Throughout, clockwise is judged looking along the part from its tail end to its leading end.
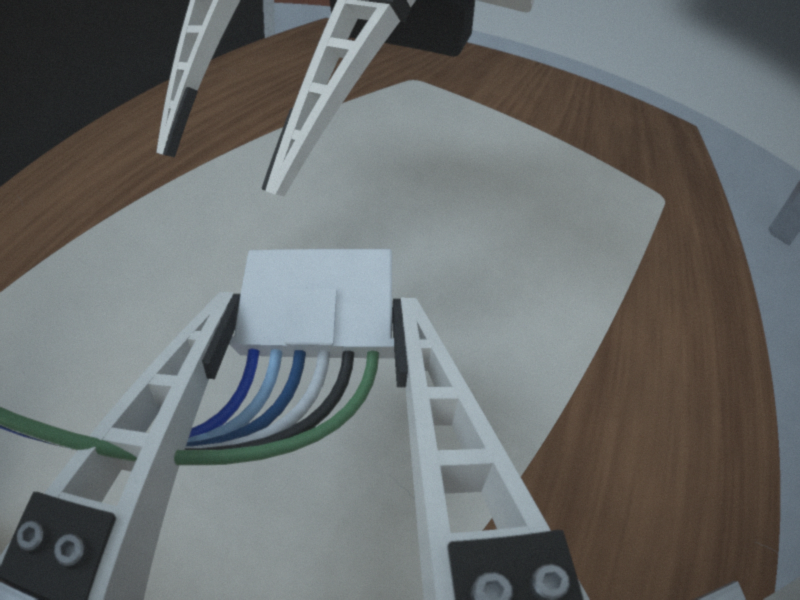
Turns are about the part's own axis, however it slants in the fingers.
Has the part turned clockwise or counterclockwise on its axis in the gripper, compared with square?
counterclockwise
